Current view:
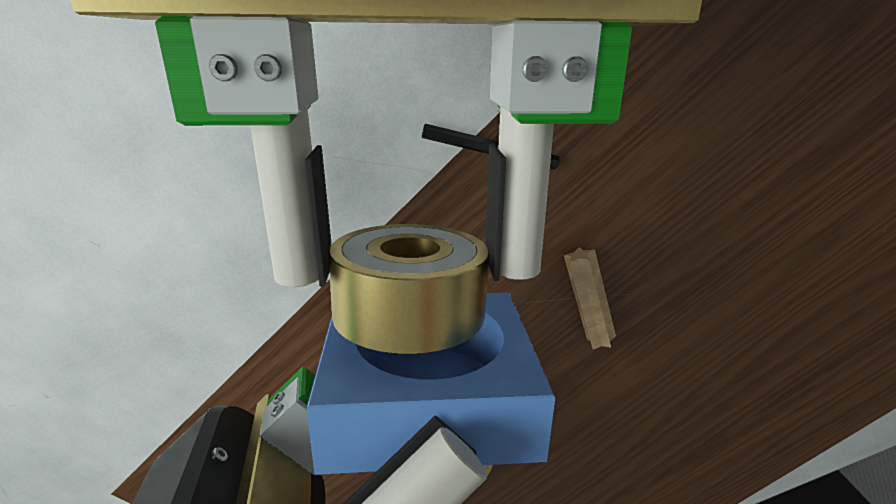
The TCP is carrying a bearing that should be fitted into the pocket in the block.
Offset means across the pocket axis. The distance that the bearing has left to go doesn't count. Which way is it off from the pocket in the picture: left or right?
Left

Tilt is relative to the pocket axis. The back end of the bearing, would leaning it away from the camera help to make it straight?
No
